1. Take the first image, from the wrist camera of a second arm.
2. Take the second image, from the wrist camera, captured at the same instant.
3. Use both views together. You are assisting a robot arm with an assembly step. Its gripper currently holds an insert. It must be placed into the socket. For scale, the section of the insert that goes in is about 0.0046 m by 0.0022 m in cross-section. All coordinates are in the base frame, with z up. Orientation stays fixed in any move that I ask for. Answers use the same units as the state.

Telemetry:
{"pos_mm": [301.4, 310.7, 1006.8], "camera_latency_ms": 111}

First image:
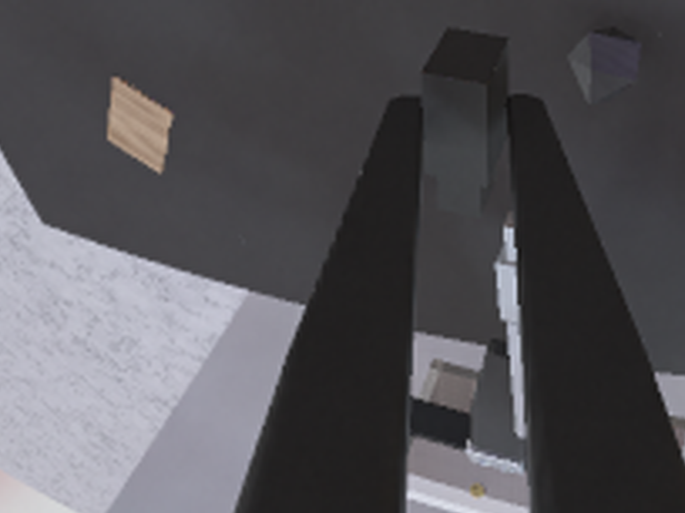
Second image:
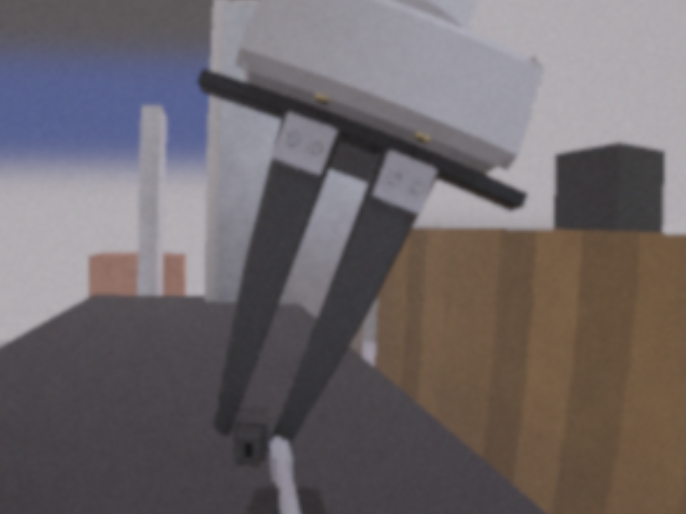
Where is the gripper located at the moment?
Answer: [301.4, 310.7, 1006.8]
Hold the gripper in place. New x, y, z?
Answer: [301.4, 310.7, 1006.8]
